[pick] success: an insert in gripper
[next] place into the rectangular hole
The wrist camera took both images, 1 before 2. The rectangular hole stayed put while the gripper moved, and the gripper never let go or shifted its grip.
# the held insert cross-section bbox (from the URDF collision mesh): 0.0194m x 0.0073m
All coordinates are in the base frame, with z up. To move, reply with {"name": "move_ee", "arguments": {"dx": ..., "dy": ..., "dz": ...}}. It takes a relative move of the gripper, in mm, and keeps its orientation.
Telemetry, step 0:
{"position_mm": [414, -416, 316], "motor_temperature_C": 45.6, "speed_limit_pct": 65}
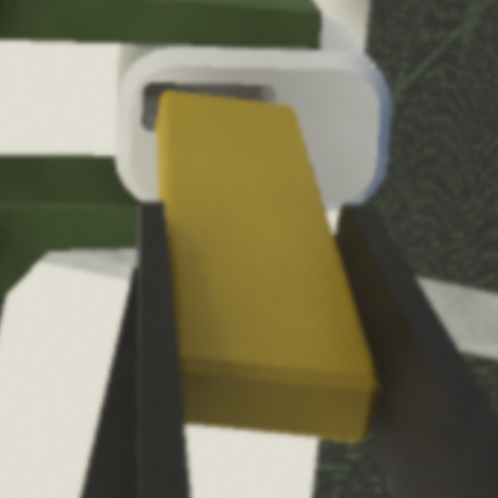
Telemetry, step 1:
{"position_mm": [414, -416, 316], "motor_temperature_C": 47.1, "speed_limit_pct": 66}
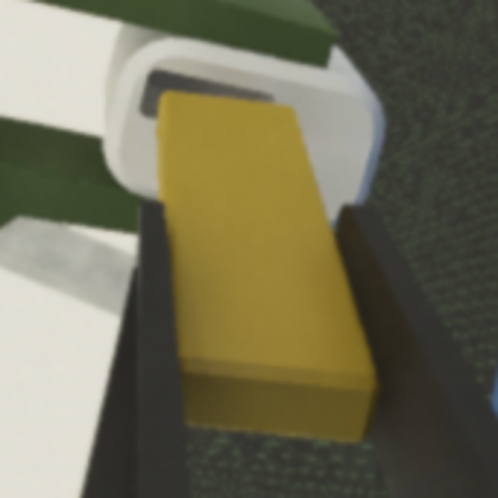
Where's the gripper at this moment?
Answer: [414, -416, 316]
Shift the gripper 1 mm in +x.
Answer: {"name": "move_ee", "arguments": {"dx": 1, "dy": 0, "dz": 0}}
